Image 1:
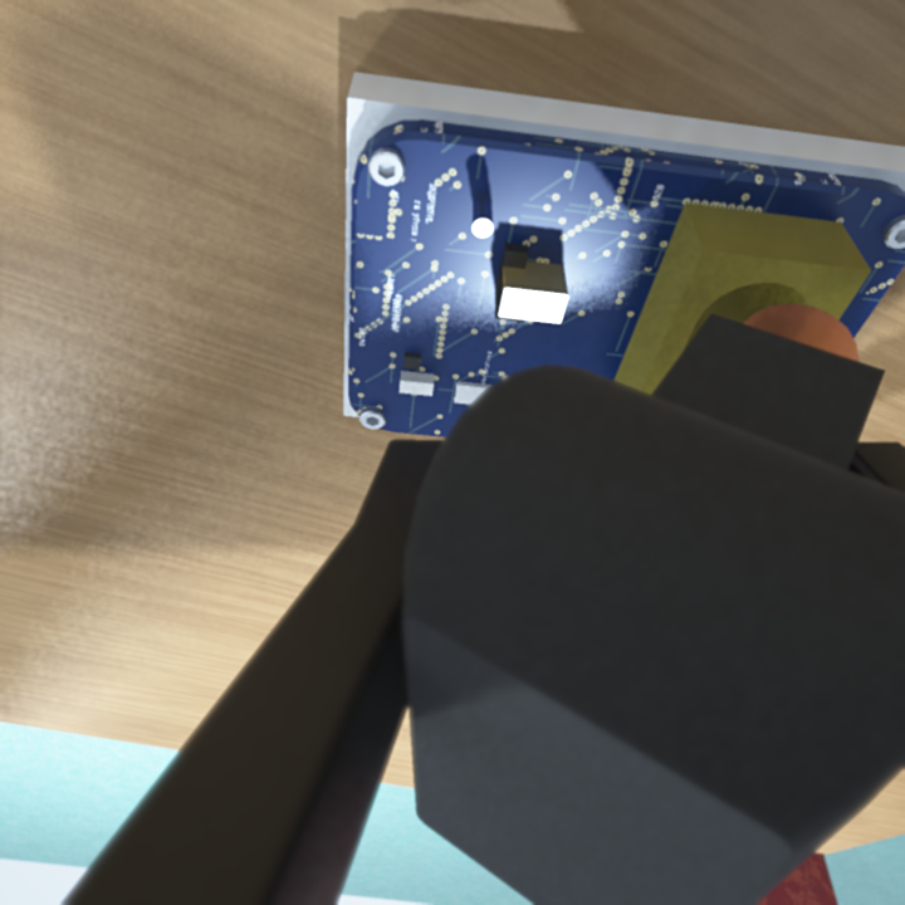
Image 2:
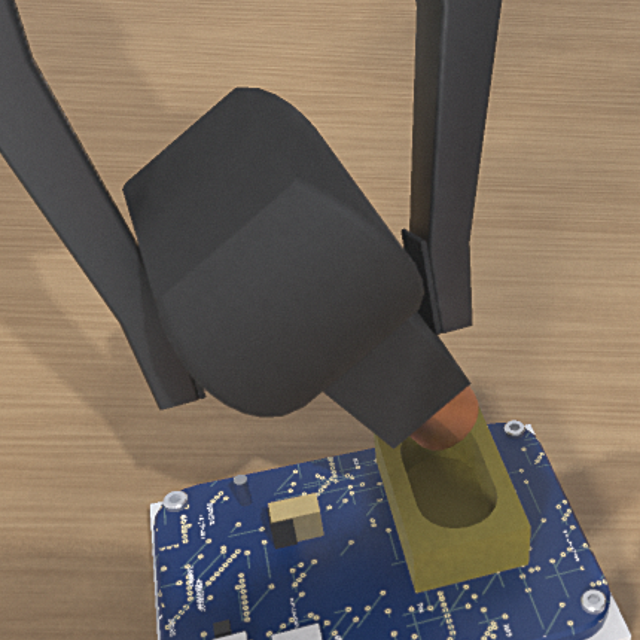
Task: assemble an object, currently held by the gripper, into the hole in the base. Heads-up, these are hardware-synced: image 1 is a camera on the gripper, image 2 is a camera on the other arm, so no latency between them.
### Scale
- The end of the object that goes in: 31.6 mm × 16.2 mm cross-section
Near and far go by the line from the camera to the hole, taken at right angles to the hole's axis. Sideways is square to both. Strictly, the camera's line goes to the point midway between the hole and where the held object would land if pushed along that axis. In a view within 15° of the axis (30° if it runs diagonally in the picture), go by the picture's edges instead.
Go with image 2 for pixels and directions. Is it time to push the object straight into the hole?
Not yet. Swing the object's tail end 32 deg right and 8 deg to the far side, pivoting on its tip. Turn it 8 deg clockwise, as seen from its tail end. Move the object 2.0 mm right and 7.8 mm to the near side. Then push it straight in.
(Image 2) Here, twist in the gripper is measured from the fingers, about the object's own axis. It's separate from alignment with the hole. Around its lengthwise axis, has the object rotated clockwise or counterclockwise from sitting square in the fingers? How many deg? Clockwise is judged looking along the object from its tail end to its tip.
clockwise, 2 deg
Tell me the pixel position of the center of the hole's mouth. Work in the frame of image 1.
[730, 364]
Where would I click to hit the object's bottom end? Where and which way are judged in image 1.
[777, 394]
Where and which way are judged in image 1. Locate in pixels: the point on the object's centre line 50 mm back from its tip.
[642, 646]
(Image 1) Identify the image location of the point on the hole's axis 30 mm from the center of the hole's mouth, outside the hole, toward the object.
[780, 507]
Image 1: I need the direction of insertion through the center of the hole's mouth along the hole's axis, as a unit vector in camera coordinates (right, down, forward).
[0.02, -0.75, 0.66]
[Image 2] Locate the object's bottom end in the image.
[436, 399]
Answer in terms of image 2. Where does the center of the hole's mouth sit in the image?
[447, 472]
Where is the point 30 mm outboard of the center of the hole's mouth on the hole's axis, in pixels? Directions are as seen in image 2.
[444, 373]
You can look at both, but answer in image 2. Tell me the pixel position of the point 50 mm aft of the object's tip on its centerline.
[286, 261]
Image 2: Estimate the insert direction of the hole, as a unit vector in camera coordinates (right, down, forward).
[-0.05, 0.74, 0.67]
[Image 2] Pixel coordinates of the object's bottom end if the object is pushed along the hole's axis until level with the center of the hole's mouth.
[438, 448]
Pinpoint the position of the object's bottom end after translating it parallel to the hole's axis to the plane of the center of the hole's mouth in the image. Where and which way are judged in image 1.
[750, 327]
